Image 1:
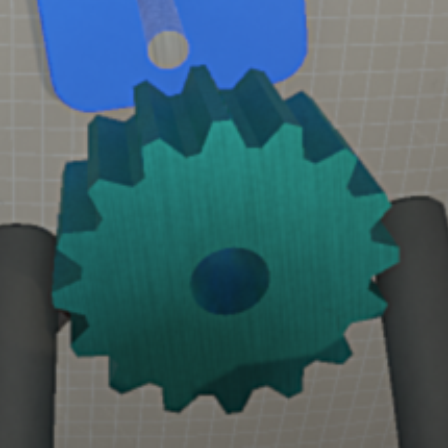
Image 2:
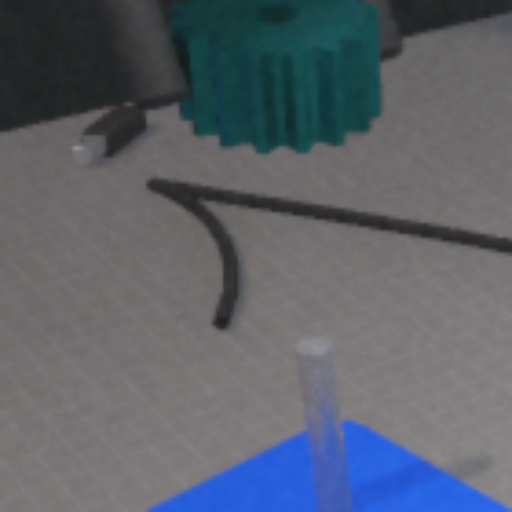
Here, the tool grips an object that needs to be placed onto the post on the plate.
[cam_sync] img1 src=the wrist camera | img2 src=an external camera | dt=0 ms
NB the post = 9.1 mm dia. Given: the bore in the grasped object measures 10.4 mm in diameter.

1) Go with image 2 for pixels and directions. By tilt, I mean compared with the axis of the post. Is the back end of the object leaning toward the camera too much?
Yes
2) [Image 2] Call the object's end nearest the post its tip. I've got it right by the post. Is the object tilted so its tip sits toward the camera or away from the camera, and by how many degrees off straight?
Tip away from the camera, 5°
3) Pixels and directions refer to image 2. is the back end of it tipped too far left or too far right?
right
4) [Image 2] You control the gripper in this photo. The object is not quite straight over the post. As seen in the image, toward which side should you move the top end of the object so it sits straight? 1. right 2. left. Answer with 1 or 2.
2
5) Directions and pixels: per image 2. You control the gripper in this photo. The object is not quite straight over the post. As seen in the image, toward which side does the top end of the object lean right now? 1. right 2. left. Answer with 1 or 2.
1
